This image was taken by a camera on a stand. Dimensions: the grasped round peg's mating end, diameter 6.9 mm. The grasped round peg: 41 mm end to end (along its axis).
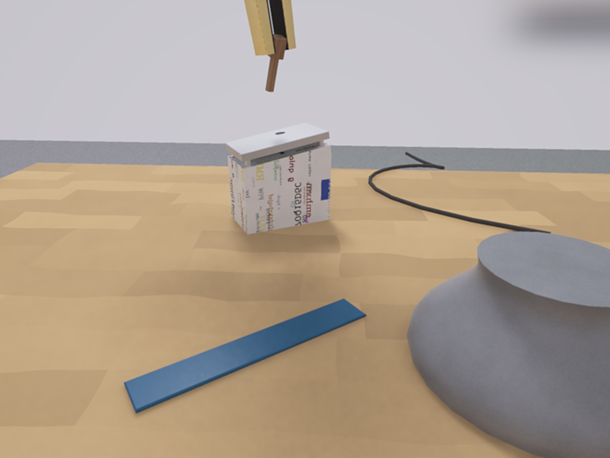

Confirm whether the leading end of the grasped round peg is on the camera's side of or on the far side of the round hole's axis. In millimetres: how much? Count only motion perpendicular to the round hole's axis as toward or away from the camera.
Unclear from this view: somewhere between 0 mm and 14 mm to the far side. A closer look or another angle would help.
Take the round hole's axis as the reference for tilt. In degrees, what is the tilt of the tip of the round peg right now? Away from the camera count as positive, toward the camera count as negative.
+11°
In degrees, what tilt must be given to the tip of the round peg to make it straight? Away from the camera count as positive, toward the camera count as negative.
-11°
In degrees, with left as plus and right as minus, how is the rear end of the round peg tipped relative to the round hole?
-18°
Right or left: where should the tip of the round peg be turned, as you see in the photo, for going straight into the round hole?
right
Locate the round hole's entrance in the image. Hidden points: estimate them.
[280, 133]
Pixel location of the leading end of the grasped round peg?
[269, 90]
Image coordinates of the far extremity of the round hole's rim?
[279, 131]
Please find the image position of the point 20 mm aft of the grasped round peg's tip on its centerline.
[273, 65]
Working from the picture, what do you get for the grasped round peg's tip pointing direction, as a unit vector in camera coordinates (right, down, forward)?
[-0.21, 0.78, 0.59]
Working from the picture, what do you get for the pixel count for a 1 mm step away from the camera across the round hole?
0.3
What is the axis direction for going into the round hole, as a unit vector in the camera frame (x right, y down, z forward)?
[0.13, 0.88, 0.46]
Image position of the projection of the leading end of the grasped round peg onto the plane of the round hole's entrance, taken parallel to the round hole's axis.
[276, 132]
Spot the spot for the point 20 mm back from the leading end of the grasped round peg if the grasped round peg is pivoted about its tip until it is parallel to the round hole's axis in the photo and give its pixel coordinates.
[265, 63]
